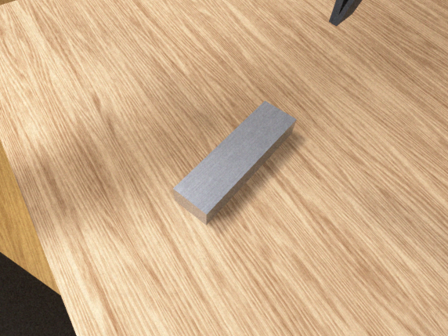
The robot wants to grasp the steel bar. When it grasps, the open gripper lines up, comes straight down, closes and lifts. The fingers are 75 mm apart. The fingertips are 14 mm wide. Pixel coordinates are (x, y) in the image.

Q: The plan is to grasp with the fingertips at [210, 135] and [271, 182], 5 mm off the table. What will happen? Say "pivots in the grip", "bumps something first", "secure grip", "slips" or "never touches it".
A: secure grip
